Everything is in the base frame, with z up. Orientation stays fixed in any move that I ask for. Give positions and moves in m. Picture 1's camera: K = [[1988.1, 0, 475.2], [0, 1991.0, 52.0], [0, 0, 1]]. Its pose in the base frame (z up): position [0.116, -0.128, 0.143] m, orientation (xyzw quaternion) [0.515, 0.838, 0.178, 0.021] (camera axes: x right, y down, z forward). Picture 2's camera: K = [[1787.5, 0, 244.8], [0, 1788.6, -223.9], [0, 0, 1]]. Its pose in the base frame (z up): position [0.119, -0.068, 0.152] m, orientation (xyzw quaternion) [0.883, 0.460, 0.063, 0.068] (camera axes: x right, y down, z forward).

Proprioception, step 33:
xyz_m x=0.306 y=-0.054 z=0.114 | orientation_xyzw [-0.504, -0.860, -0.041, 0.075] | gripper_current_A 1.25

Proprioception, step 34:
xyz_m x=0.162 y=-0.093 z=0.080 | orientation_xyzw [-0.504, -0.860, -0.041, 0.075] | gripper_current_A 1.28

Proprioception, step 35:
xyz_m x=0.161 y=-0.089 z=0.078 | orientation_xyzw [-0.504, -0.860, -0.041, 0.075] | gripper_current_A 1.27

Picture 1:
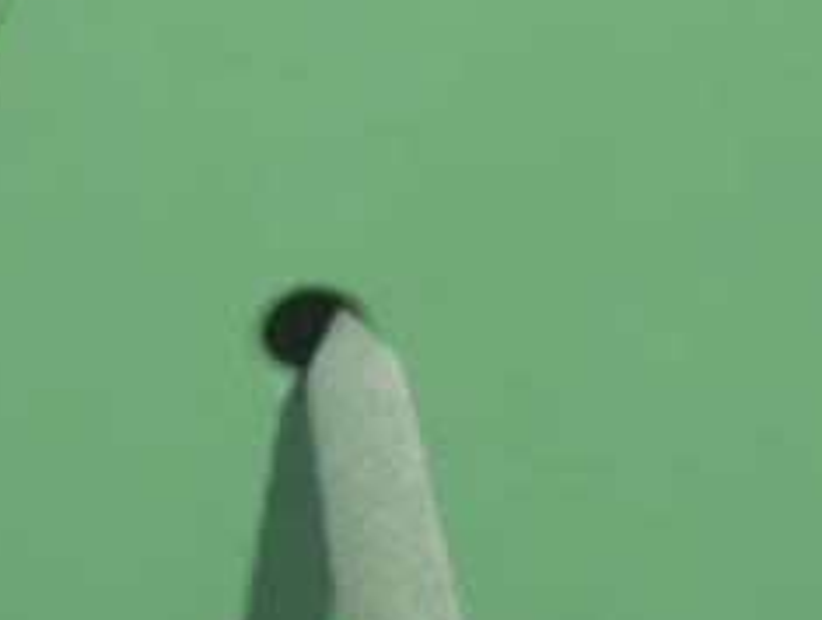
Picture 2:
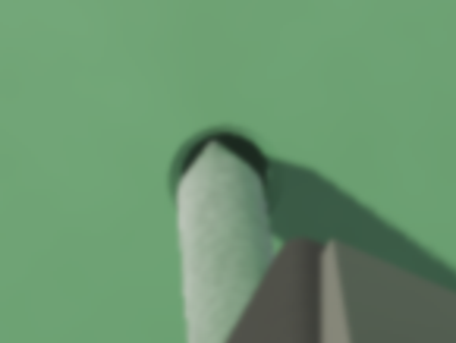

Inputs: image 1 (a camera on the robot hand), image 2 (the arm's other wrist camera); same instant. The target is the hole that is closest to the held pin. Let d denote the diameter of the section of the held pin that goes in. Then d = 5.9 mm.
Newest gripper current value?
1.27 A

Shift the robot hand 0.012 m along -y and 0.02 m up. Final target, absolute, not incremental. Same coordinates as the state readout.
x=0.161 y=-0.101 z=0.098

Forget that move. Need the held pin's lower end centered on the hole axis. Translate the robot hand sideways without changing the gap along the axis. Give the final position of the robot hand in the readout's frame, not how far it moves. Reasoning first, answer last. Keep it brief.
Now at x=0.161 y=-0.089 z=0.078
Move by x=0.003 y=-0.001 z=0.000
x: 0.161 + 0.003 = 0.164
y: -0.089 - 0.001 = -0.090
z: 0.078 + 0.000 = 0.078
Answer: x=0.164 y=-0.090 z=0.078
